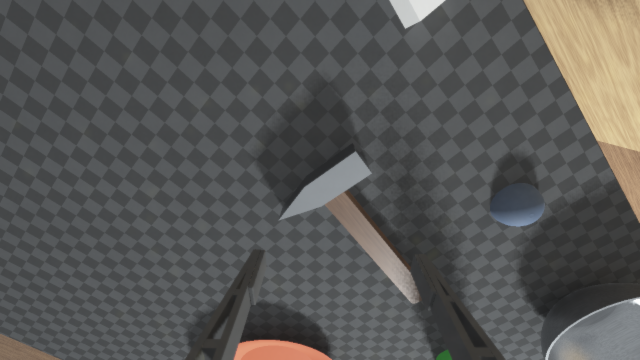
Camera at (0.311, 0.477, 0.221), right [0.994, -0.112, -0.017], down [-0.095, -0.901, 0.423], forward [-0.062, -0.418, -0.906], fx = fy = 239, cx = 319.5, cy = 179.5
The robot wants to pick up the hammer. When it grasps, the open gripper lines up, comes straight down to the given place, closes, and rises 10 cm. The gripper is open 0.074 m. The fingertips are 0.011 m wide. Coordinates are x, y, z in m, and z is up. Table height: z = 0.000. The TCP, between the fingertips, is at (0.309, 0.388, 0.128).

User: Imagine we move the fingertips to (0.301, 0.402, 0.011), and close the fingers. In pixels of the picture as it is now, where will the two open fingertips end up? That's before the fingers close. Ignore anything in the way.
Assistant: (281, 157) and (361, 159)

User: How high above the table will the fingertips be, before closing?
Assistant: 0.011 m

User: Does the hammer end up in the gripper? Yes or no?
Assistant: No

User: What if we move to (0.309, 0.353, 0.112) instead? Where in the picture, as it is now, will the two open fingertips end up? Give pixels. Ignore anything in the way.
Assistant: (283, 281) and (400, 284)

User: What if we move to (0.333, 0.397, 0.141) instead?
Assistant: (308, 258) and (478, 263)
